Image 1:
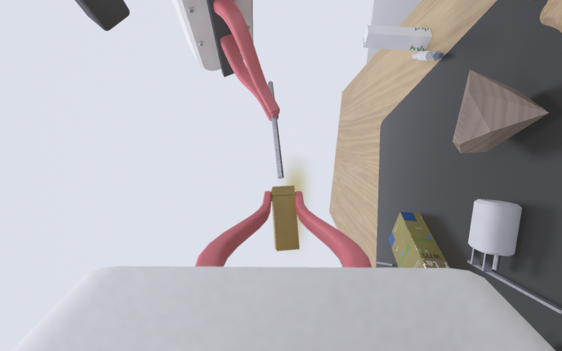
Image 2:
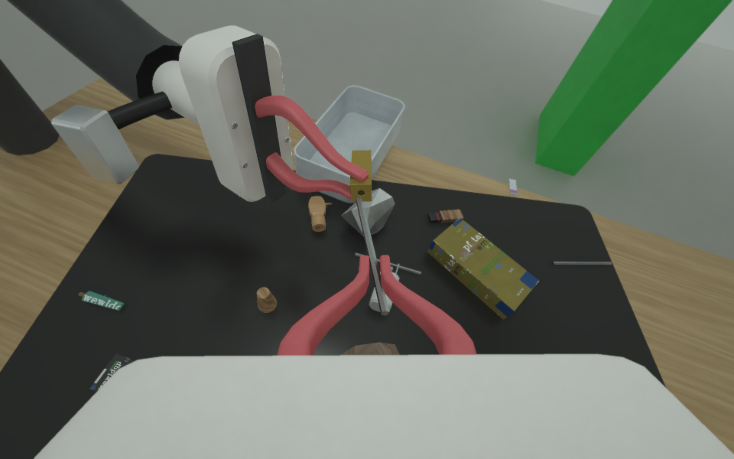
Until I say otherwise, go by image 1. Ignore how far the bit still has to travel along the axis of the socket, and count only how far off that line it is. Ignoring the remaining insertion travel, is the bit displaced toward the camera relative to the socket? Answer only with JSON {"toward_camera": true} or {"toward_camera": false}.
{"toward_camera": true}
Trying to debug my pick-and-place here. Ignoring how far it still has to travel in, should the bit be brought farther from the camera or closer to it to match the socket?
Farther
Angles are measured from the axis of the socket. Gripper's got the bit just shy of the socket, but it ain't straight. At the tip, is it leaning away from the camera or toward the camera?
Toward
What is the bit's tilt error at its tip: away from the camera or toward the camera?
The tip is off by 10° toward the camera.
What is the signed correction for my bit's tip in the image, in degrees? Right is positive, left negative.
-2°
